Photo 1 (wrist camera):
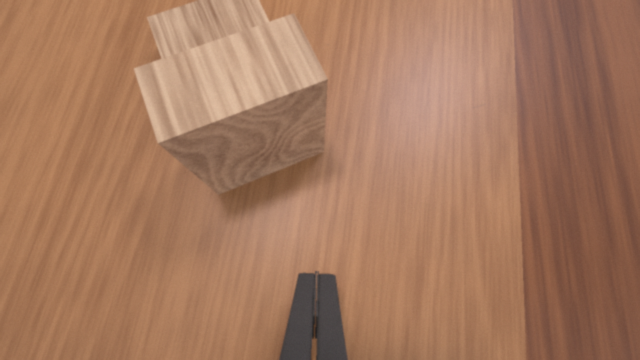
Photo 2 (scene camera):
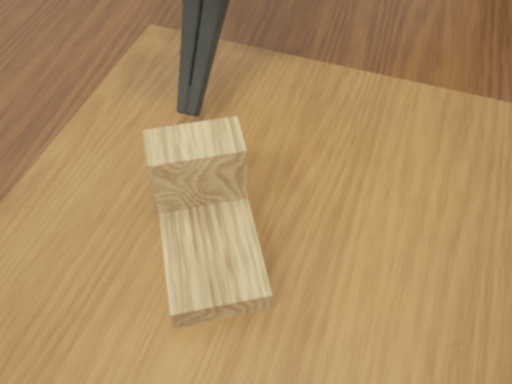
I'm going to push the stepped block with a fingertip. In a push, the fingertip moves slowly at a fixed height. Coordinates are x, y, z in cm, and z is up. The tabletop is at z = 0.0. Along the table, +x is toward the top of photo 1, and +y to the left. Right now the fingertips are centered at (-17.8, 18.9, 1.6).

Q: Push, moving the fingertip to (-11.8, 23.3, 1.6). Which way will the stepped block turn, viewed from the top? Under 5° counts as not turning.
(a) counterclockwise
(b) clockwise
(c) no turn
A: b

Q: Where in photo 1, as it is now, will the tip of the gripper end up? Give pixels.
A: (211, 130)
